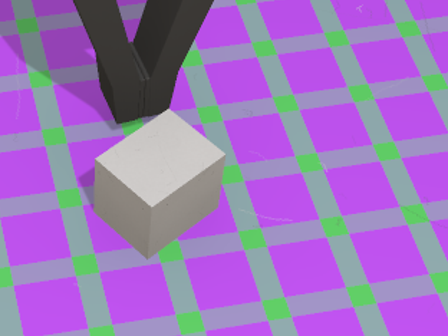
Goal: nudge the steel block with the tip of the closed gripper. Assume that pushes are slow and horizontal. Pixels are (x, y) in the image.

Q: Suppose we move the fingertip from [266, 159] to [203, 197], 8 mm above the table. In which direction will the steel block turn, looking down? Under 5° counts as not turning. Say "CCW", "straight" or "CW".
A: CW
